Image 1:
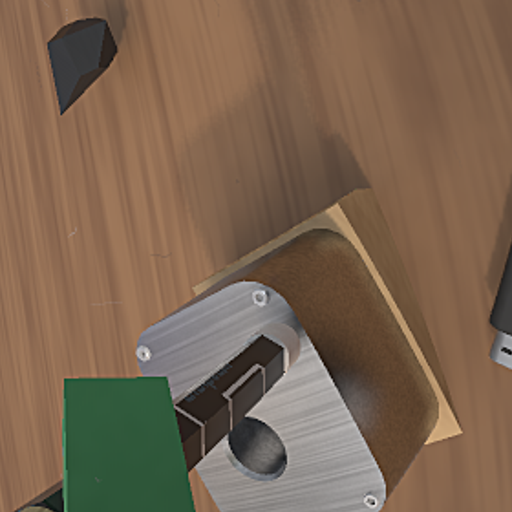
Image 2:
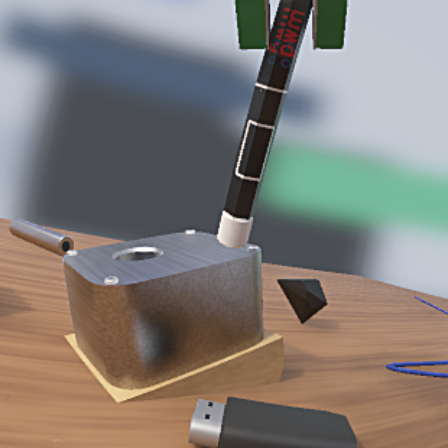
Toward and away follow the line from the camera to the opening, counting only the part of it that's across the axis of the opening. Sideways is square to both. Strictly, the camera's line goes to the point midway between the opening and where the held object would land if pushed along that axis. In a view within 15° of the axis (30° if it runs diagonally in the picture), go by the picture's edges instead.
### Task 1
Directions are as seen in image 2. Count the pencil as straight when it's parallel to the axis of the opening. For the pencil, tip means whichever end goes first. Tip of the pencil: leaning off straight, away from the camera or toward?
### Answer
Away

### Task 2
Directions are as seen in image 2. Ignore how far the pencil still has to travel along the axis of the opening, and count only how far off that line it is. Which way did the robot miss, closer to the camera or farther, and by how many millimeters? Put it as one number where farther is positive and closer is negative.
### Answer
-12.3 mm

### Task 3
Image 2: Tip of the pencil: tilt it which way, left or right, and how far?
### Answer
13° to the right

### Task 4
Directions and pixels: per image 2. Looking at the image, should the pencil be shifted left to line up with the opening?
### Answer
Yes

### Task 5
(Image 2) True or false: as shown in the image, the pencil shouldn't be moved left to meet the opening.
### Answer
False
